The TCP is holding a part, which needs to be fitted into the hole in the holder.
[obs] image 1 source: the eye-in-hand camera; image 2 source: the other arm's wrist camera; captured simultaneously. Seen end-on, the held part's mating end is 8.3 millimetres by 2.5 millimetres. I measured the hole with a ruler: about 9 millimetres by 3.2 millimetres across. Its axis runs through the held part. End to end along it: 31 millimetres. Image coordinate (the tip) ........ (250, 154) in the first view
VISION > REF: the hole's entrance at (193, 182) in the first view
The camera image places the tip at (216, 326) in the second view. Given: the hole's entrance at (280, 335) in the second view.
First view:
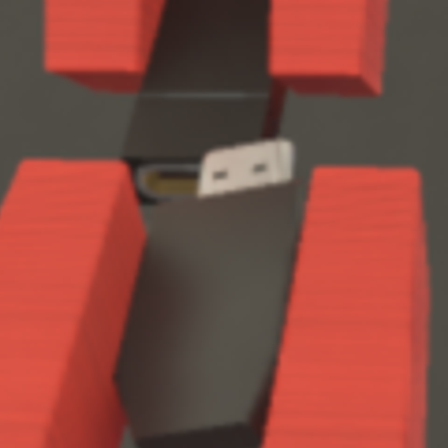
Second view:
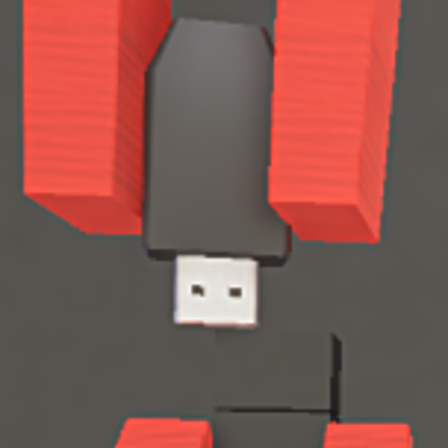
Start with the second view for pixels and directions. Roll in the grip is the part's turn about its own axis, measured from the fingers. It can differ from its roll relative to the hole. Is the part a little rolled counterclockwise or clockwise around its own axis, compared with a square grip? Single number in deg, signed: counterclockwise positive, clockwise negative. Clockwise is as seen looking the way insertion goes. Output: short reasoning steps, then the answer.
Across its tip, its midline runs from (175, 324) to (257, 327)
Square in the fingers, that would run from (176, 326) to (256, 326)
So it's rolled about 14° counterclockwise
Final answer: 14
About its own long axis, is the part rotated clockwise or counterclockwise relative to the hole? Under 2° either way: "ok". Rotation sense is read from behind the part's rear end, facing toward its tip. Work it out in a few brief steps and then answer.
Across its tip, its midline runs from (175, 324) to (257, 327)
Matched to the hole, that would run from (176, 326) to (256, 326)
So it's rolled about 14° counterclockwise
Final answer: Counterclockwise
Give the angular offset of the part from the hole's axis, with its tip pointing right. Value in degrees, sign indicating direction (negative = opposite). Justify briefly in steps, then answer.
Tip at (216, 326)
30 mm back along its center line: (219, 37)
If it were straight, that would be at (224, 36)
The difference has a component of 5.1 px left
At about 10.04 px/mm, that's 5.1 / 10.04 = 0.5 mm
Its rear end leans asin(0.5 / 30) = 1° that way, so its tip points right
Final answer: 1
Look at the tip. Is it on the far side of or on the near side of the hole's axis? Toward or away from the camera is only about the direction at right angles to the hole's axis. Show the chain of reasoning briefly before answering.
The second view: tip at (216, 326), hole at (280, 335)
The first view: tip at (250, 154), hole at (193, 182)
Let g be the gap along the axis, d the offset away from the second view's camera, and s the offset to the right in the second view
s ≈ -6.4 mm
In the second view it looks 0.6 mm out along the axis: 0.99 g - 0.15 d = 0.6
In the first view it looks -3.5 mm out along the axis: 0.74 g + 0.57 d + 0.34 s = -3.5
Solving: g = 0.2 mm, d = -2.6 mm
Final answer: Near side
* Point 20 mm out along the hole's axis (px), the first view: (152, 358)
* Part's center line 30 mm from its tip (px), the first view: (200, 435)
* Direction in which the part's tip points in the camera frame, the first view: [-0.04, -0.73, 0.68]
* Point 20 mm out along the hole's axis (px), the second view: (285, 147)
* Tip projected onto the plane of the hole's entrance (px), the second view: (216, 328)
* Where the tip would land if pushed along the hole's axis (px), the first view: (250, 152)
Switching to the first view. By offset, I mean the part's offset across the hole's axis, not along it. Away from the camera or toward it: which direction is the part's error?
Toward the camera.
